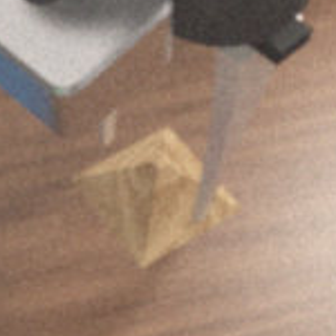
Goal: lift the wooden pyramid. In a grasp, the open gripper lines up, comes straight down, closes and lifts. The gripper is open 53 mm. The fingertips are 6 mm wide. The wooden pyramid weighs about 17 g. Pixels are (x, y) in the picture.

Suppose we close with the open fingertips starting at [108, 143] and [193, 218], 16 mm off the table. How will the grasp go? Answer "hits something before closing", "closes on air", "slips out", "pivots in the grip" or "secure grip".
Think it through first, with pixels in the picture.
Way in: clear.
The fingers overlap it by 9 mm from their tips.
They meet a corner or a slope.
That's too steep for friction to hold.
Answer: slips out
